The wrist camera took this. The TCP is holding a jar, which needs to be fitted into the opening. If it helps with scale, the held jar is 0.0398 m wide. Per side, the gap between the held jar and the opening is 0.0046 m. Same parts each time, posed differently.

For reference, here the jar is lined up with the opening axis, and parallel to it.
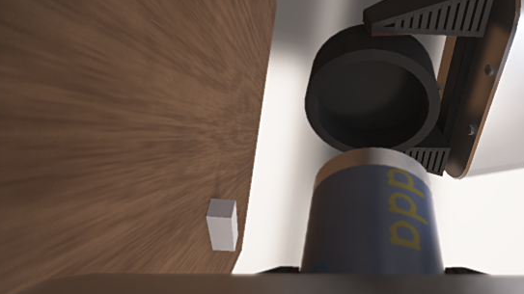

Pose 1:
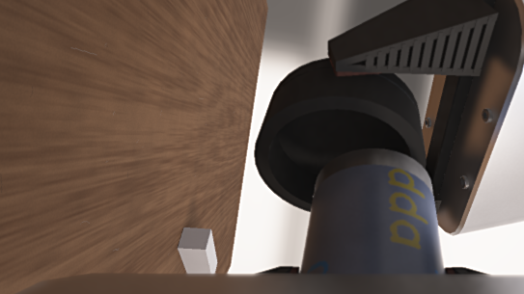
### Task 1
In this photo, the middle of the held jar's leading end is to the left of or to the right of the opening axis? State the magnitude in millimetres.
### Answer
11.7 mm right
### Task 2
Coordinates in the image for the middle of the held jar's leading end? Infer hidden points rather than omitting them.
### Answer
(373, 186)
